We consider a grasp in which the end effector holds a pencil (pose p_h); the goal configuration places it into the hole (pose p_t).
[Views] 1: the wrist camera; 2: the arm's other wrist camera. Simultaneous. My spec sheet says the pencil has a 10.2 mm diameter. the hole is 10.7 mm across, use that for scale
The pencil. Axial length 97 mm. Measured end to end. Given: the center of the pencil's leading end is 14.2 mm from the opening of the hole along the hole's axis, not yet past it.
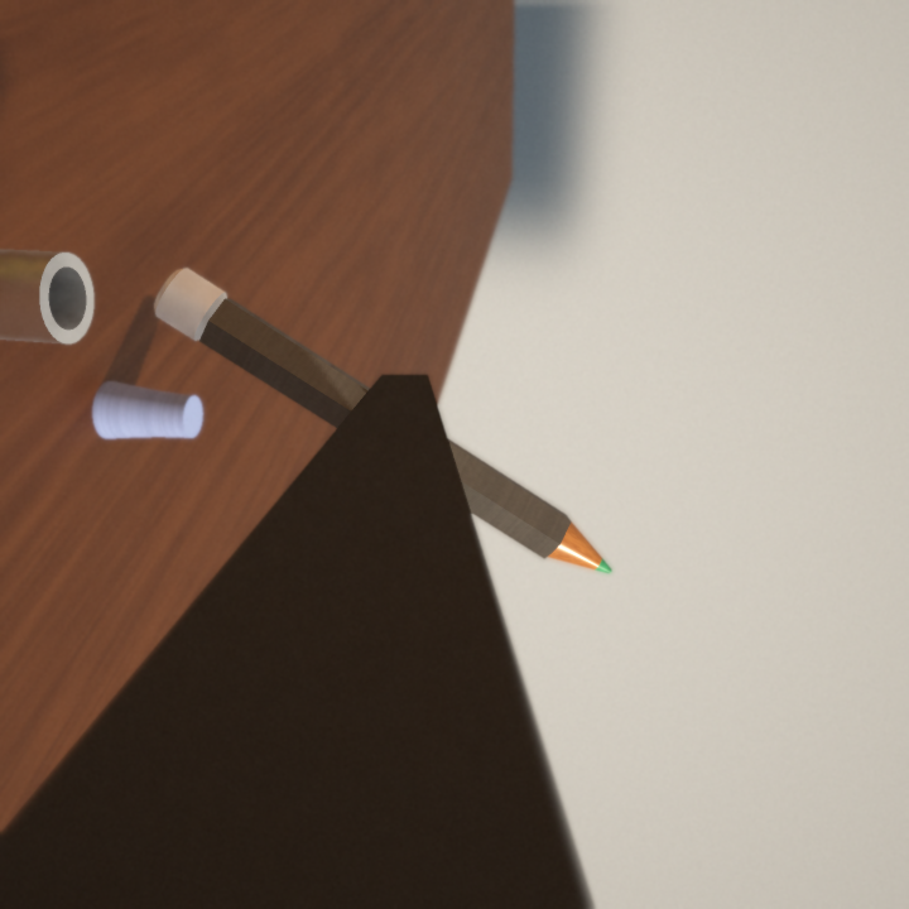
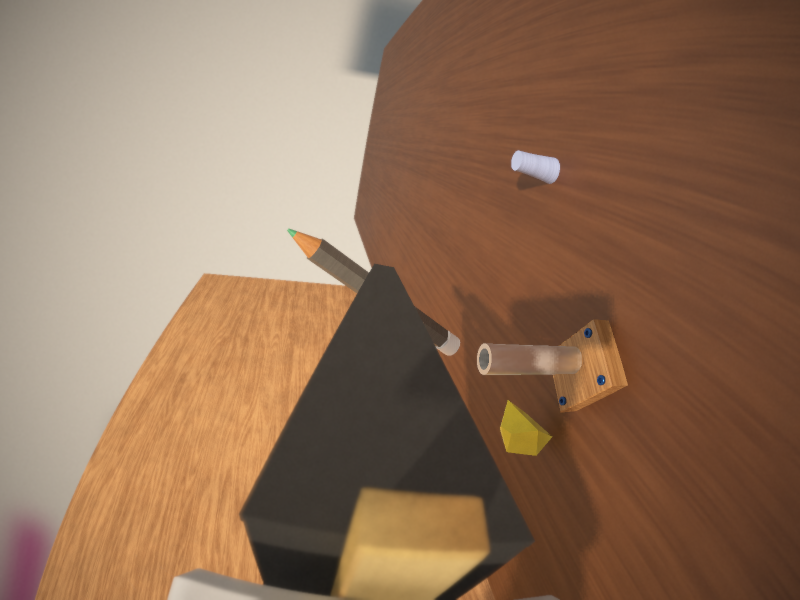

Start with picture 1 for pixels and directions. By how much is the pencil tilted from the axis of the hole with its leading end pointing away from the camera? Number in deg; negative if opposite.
-12

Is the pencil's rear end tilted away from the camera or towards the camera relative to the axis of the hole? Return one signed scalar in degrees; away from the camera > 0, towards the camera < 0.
12

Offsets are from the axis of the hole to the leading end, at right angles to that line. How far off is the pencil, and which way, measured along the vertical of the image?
2.6 mm toward the top

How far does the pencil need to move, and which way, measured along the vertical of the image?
2.6 mm toward the bottom

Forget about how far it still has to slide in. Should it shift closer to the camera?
Yes

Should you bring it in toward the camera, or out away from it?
In toward the camera

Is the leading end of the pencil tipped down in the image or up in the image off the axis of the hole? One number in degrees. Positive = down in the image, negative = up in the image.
-30

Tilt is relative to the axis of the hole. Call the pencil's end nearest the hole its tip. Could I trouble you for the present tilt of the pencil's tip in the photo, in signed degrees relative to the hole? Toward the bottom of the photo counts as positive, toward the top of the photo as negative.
-30°
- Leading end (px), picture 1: (167, 289)
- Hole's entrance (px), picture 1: (68, 298)
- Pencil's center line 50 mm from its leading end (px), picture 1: (406, 441)
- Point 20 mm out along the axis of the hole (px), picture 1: (177, 305)
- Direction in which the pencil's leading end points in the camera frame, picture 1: [-0.83, -0.53, -0.13]
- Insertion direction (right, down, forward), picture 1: [-0.98, -0.08, 0.15]
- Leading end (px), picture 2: (453, 347)
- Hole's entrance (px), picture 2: (484, 359)
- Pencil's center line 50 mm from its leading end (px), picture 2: (378, 294)
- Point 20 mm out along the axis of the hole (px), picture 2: (446, 357)
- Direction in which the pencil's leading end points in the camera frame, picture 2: [0.70, 0.51, 0.49]
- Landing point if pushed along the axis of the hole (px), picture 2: (478, 348)
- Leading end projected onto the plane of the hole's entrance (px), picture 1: (93, 285)
